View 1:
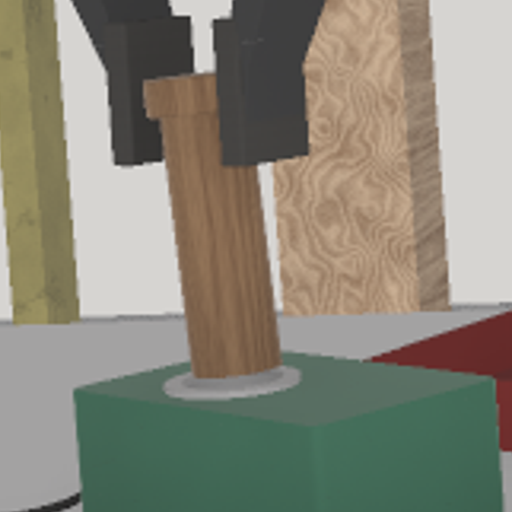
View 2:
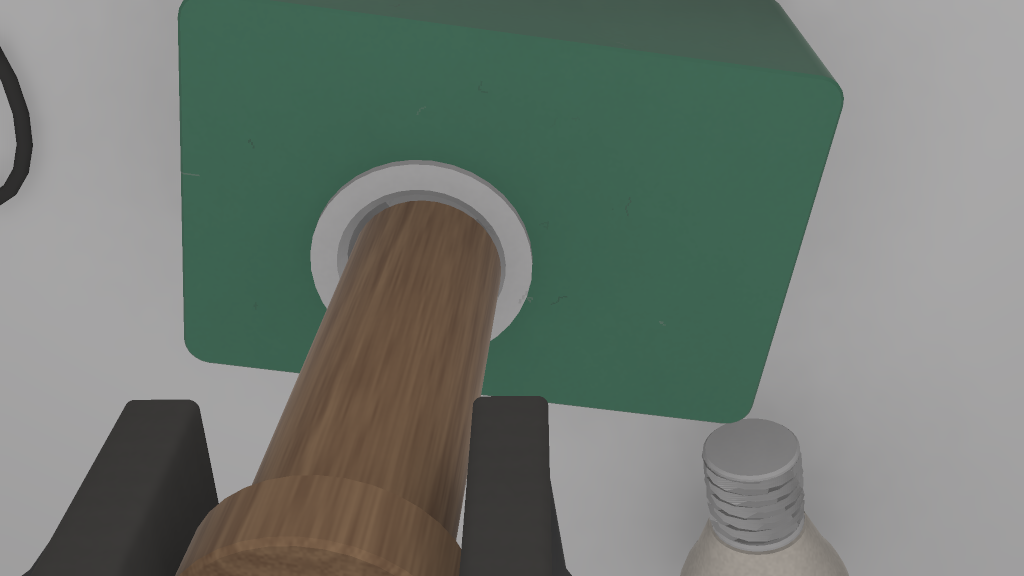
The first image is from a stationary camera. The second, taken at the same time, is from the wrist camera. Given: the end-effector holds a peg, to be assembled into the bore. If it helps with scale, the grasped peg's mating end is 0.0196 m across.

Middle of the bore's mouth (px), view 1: (232, 378)
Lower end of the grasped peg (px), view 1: (237, 369)
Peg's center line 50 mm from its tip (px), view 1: (208, 139)
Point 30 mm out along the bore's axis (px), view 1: (221, 240)
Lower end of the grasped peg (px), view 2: (426, 268)
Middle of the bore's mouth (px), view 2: (421, 266)
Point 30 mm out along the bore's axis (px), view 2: (397, 399)
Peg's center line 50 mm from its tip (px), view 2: (348, 534)
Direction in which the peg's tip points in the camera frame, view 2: [0.08, -0.50, 0.86]
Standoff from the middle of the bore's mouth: 2 mm
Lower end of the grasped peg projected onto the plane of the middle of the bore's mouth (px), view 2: (427, 261)
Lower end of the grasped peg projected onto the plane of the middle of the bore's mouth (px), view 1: (238, 378)
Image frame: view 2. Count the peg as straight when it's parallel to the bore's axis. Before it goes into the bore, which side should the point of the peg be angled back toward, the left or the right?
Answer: It should be angled back toward the left.
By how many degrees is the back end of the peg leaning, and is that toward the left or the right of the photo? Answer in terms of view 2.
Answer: 3°, toward the left.
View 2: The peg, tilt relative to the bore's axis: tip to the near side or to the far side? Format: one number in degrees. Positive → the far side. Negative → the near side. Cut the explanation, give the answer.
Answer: -1
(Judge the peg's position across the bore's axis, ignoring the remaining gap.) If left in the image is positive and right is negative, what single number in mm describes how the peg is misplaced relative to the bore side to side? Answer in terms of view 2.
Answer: -1 mm
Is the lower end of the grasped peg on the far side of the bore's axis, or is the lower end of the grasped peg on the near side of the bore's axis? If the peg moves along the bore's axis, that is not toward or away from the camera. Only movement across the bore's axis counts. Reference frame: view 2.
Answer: Near side
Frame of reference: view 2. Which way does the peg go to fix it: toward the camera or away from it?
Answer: Away from the camera, 1 mm.
